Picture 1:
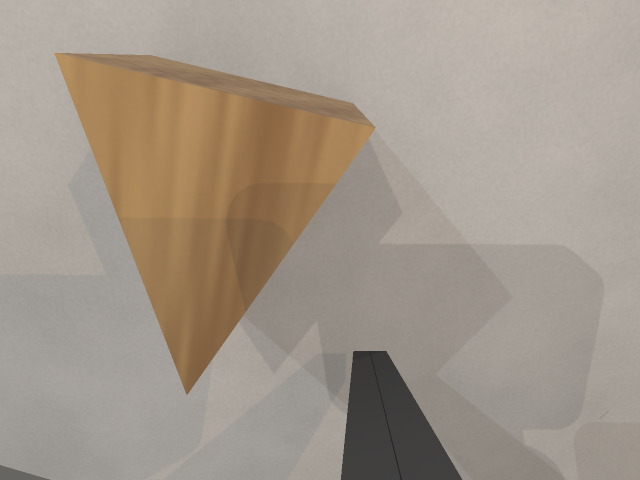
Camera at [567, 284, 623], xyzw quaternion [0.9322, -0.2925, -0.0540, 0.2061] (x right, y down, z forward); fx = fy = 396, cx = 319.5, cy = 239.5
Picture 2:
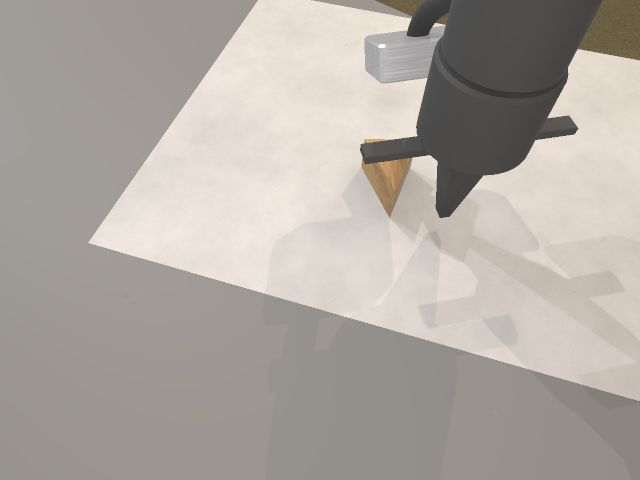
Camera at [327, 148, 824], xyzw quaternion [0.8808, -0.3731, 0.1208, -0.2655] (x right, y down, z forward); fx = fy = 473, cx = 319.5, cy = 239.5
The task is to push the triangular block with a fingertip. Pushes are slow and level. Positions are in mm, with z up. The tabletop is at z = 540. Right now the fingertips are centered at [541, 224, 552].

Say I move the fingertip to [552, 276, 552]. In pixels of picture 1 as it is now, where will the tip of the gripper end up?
[274, 153]

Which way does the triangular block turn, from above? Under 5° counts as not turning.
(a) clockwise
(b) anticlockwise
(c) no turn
b

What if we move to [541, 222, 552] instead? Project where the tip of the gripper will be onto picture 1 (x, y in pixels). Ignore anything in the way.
[374, 370]
